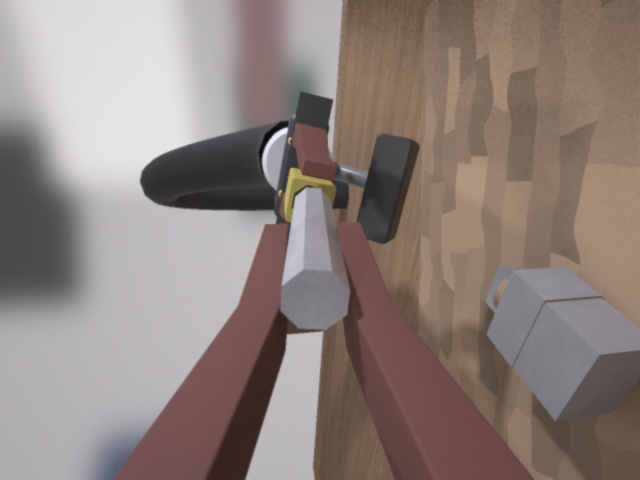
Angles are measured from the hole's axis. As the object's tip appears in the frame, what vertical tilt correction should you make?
Tip tilted down

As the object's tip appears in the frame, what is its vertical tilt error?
Tip tilted up

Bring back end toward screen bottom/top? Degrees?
Toward screen top, 3°

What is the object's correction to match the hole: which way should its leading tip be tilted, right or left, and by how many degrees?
Left, 5 degrees

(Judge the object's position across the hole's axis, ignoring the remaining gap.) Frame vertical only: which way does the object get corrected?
Toward the bottom

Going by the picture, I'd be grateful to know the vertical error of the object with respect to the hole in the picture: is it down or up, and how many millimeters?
Up, 1.9 mm

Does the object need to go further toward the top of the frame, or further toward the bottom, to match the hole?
Further toward the bottom
